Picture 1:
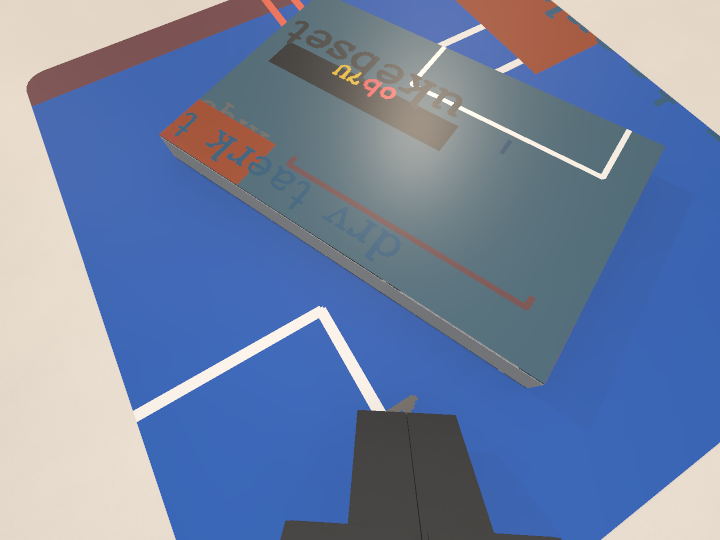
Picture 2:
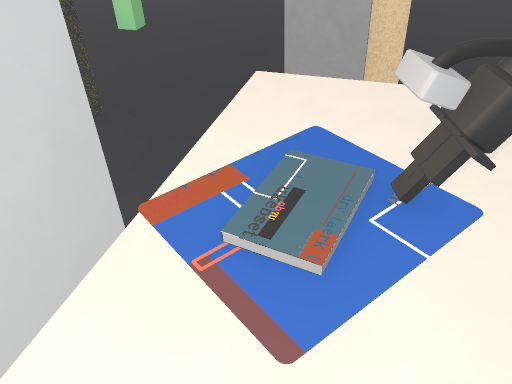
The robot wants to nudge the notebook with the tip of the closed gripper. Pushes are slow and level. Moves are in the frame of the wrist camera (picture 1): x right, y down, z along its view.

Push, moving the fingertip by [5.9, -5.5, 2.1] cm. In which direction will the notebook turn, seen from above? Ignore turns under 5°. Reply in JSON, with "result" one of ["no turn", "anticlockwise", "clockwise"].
{"result": "anticlockwise"}
